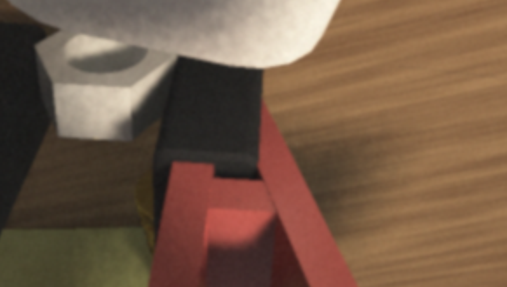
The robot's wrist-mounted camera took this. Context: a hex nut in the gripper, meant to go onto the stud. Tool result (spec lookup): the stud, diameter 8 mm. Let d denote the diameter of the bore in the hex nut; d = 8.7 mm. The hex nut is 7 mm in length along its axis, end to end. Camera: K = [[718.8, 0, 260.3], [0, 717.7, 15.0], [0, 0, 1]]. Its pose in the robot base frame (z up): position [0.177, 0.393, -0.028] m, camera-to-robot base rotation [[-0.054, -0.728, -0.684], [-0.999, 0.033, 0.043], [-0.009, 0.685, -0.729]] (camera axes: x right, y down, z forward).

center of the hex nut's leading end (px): [109, 102]
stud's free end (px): [166, 188]
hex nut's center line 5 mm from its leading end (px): [106, 64]
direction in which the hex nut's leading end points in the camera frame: [-0.06, 0.87, 0.50]
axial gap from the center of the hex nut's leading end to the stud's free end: 13.2 mm
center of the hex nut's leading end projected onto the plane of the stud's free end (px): [130, 172]
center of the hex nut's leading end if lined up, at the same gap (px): [148, 118]

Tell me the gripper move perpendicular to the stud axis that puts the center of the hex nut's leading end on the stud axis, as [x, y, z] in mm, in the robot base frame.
[0.0, -4.6, 2.4]

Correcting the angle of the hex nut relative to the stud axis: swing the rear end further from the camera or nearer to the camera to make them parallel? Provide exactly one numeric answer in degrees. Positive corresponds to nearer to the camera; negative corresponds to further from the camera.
11

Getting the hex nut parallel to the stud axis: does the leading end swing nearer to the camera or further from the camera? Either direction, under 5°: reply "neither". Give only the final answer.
further

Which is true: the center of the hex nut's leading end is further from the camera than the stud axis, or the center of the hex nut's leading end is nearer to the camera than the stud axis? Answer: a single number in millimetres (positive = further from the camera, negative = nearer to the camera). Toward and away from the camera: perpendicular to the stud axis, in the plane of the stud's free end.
3.8

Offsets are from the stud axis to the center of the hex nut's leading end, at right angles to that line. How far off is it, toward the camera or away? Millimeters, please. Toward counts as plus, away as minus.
-3.8 mm

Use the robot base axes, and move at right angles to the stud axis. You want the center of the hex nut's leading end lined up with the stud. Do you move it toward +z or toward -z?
+z

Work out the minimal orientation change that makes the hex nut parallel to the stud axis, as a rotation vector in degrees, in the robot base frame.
[0, -13, 6]

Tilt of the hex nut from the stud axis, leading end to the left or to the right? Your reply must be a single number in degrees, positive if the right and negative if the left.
-10

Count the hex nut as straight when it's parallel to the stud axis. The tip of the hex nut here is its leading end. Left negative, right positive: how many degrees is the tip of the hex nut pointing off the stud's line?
-10°
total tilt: 15°
